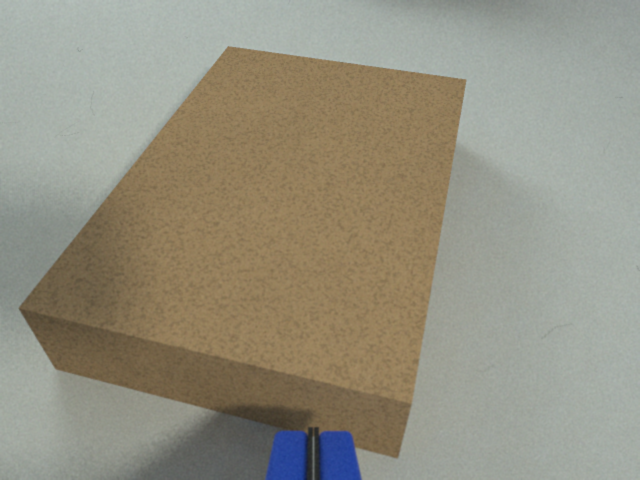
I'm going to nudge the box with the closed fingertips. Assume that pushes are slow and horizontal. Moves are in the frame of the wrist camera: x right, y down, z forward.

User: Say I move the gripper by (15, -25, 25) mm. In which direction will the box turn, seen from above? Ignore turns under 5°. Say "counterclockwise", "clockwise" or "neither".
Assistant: counterclockwise
